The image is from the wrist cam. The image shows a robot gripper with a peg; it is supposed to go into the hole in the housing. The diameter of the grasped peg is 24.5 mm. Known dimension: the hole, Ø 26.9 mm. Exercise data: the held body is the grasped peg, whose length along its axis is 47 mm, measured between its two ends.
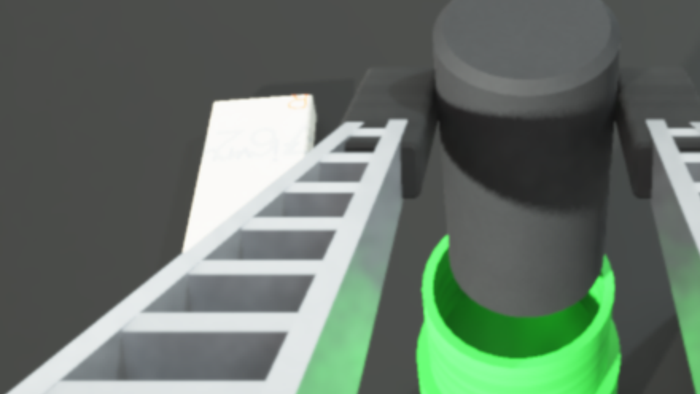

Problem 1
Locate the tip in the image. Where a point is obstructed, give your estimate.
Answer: (526, 255)
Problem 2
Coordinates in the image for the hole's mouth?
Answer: (518, 282)
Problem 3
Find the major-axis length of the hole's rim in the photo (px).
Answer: 171 px
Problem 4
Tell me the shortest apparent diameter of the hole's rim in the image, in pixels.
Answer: 143 px
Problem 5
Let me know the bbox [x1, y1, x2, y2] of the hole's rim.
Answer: [432, 215, 603, 358]
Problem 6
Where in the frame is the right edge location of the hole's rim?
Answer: (603, 281)
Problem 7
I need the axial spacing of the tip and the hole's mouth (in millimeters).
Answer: 1.6 mm
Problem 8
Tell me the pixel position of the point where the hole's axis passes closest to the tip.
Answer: (518, 275)
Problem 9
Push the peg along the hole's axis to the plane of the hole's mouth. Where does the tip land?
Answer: (526, 262)
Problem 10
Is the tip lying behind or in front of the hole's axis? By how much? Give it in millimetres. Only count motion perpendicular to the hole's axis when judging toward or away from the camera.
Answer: behind, 3.8 mm
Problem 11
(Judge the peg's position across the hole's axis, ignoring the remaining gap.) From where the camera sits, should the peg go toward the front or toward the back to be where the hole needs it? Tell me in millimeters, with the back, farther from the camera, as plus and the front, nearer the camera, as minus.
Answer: -3.8 mm
